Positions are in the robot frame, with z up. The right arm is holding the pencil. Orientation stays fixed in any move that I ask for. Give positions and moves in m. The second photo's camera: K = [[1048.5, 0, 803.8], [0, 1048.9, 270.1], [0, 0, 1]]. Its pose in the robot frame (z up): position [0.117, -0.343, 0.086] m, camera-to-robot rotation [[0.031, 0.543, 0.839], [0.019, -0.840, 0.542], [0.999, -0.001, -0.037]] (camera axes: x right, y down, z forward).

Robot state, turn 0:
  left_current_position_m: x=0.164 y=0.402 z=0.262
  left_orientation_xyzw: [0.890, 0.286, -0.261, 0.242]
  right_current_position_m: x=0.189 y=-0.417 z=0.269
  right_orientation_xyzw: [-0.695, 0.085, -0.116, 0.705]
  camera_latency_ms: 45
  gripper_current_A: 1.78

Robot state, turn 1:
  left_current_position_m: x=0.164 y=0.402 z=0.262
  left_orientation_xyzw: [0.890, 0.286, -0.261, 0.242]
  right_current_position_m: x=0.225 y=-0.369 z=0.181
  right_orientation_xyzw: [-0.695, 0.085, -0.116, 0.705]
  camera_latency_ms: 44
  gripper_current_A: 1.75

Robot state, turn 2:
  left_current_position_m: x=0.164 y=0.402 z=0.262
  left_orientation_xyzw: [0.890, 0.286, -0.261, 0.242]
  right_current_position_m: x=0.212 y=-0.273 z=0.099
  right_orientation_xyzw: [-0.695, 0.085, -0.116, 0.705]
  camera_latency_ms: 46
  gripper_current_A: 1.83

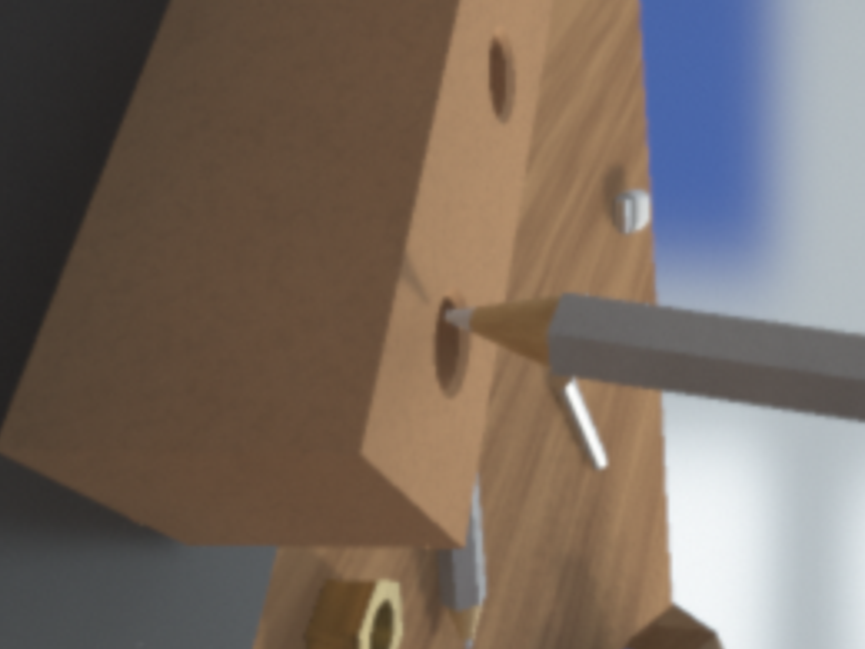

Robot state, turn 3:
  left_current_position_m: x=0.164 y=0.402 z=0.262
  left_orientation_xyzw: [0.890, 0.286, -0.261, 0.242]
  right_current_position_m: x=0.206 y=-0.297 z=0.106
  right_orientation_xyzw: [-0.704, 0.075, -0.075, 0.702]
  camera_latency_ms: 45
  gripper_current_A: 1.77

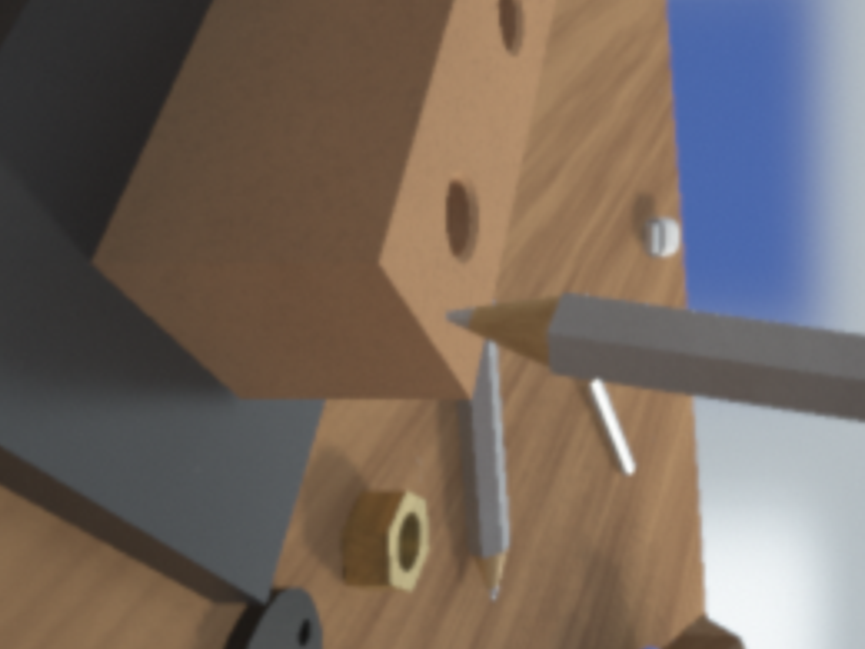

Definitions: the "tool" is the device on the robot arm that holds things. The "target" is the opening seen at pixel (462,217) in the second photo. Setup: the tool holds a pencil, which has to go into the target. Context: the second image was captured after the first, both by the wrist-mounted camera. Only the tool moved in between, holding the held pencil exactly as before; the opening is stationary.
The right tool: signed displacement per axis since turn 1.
x=-0.019 y=0.072 z=-0.075
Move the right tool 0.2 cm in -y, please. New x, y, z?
x=0.206 y=-0.299 z=0.106
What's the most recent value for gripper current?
1.77 A
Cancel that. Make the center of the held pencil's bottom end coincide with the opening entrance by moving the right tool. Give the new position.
x=0.222 y=-0.273 z=0.098
